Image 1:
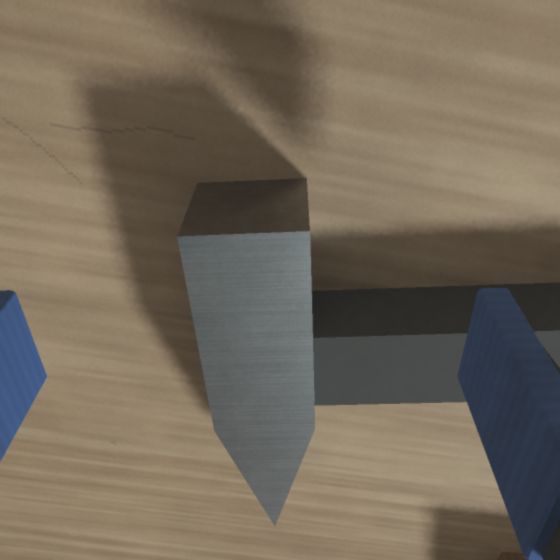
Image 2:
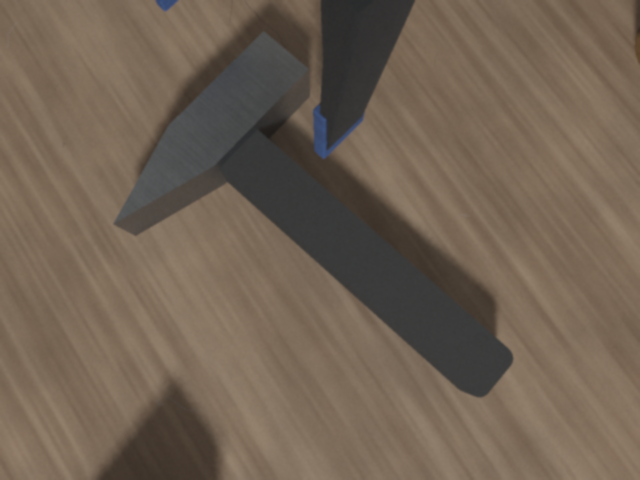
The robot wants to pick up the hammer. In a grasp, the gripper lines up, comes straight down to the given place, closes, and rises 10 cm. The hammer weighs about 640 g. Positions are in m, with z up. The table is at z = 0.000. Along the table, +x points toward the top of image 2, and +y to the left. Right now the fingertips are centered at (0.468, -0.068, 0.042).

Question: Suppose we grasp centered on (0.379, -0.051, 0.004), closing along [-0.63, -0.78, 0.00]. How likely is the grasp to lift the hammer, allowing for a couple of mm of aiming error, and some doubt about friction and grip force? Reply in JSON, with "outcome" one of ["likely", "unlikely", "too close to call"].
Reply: {"outcome": "unlikely"}
